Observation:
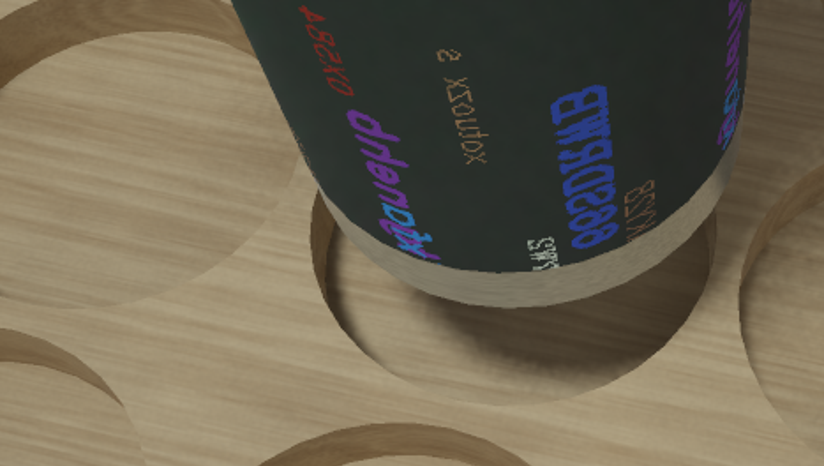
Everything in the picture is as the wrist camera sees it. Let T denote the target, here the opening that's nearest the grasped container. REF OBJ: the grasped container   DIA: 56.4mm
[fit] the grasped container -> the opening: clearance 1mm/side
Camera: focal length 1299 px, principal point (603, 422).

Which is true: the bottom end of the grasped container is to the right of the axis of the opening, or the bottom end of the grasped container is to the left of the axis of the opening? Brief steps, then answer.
Bottom at (527, 125), opening at (514, 221)
Gap along the axis ≈ 18.2 mm
Pushed straight in, it lands at (533, 202)
Its miss has a component of 20.5 px to the right
Scale that way ≈ 6.96 px/mm
Offset = 20.5 / 6.96 = 2.9 mm
So: Right
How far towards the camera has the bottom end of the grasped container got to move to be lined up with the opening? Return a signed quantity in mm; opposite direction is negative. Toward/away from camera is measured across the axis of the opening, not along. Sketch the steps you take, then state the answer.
Bottom at (527, 125), opening at (514, 221)
Gap along the axis ≈ 18.2 mm
Pushed straight in, it lands at (533, 202)
Its miss has a component of 16.7 px further from the camera
Scale that way ≈ 5.91 px/mm
Offset = 16.7 / 5.91 = 2.8 mm
So: 2.8
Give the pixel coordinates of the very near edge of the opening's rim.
(529, 404)
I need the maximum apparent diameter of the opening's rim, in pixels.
406 px
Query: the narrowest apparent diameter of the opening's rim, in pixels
344 px
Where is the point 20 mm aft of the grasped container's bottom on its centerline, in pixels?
(508, 22)
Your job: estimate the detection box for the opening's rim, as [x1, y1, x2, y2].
[310, 59, 716, 404]
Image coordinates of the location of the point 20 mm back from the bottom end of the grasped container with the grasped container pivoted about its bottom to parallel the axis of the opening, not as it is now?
(519, 21)
